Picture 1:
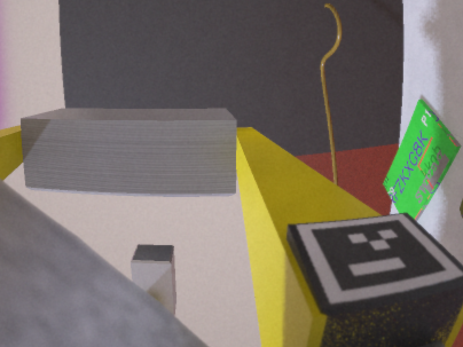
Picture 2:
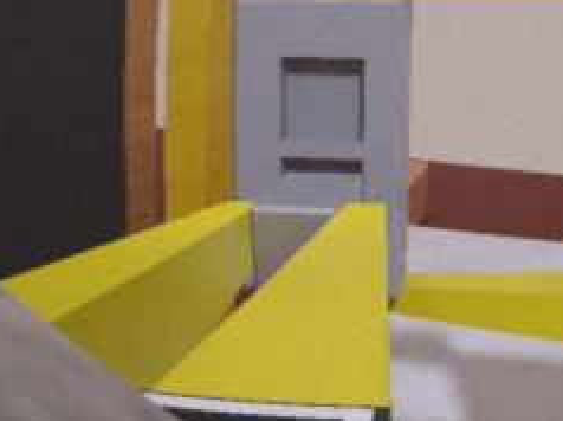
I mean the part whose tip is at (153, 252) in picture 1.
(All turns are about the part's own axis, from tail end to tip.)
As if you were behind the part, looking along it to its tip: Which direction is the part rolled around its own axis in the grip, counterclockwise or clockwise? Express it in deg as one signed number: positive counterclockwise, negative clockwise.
-1
